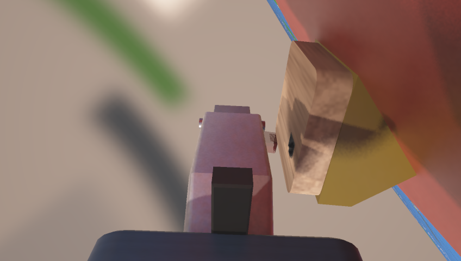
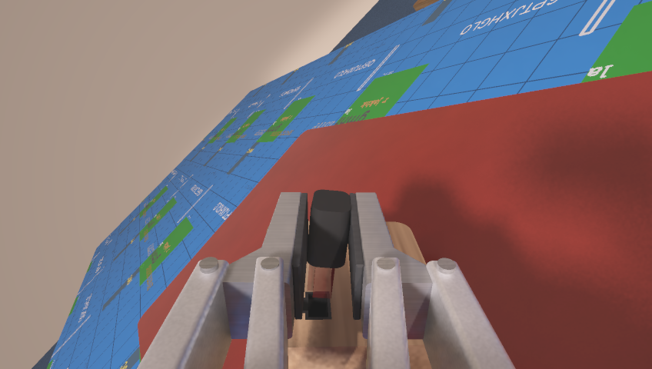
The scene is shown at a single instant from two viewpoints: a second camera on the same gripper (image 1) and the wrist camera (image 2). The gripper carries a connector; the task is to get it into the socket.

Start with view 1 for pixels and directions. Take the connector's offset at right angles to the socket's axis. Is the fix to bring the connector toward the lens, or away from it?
Away from the lens, 1.6 mm.

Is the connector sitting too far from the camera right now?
No
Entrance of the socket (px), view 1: (291,145)
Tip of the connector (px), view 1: (275,142)
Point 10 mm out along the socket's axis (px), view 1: (274,143)
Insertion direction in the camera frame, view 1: [1.00, 0.09, 0.02]
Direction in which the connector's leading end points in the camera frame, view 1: [0.99, 0.13, 0.05]
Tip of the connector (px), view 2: (322,287)
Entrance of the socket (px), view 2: (317,305)
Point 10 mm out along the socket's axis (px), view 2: (318,284)
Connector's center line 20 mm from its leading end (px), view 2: (327,242)
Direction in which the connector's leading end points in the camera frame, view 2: [-0.10, 0.89, 0.44]
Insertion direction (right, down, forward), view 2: [-0.05, 0.90, 0.44]
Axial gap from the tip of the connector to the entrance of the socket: 9.7 mm
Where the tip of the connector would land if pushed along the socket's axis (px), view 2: (321,307)
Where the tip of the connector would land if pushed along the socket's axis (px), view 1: (292,144)

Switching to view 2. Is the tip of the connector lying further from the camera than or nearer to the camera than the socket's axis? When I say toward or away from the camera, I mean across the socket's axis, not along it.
Nearer
